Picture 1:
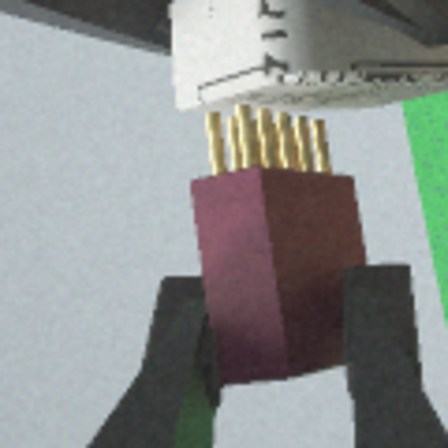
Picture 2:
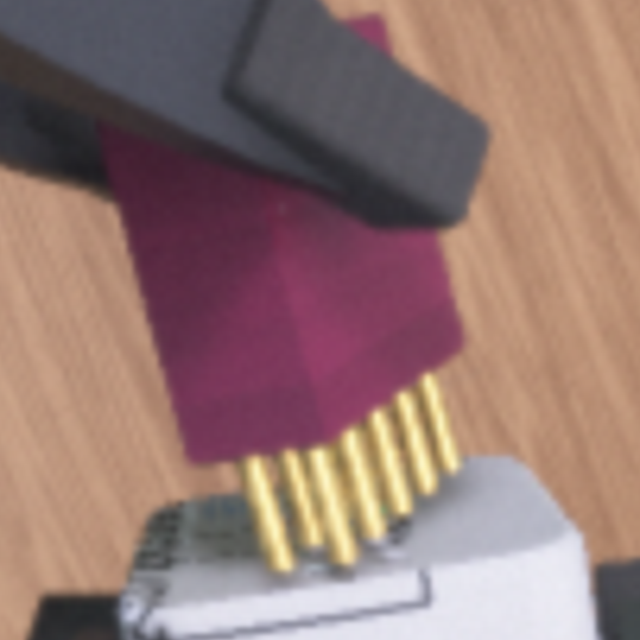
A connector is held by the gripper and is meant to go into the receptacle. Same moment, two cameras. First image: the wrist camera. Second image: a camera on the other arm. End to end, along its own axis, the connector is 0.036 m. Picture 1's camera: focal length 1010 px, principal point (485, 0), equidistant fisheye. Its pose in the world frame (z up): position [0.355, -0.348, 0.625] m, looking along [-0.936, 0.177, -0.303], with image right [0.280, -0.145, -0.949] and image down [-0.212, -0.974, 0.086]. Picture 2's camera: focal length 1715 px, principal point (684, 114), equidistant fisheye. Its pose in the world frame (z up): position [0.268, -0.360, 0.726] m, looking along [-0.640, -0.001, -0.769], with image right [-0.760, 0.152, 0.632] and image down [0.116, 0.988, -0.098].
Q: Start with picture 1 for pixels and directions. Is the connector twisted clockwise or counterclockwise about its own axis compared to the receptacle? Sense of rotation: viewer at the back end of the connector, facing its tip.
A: clockwise
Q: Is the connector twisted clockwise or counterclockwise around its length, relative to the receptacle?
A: clockwise
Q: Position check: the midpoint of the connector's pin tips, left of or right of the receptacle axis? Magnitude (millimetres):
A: left, 6.3 mm
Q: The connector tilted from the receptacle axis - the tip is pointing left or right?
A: left
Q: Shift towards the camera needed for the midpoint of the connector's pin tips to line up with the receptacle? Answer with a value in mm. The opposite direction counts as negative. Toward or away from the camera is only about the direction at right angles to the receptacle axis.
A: -2.0
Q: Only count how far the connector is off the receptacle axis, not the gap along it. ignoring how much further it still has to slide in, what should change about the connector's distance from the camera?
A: make it farther
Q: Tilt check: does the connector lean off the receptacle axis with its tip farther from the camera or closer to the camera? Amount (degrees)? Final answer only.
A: farther, 6.0°
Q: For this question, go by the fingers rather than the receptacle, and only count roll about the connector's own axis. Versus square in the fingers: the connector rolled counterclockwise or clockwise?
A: counterclockwise
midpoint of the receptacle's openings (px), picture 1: (309, 98)
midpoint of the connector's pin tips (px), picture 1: (267, 117)
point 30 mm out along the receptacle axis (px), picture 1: (329, 304)
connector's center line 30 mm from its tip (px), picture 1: (299, 326)
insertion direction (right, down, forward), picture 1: [-0.11, -0.98, 0.19]
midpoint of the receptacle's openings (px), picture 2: (350, 530)
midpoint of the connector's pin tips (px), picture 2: (370, 515)
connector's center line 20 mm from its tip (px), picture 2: (298, 258)
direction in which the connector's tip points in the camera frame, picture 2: [0.24, 0.97, 0.06]
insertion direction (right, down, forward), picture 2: [0.13, 0.99, 0.03]
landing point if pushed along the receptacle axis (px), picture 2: (375, 547)
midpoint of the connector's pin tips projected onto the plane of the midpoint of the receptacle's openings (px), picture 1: (266, 100)
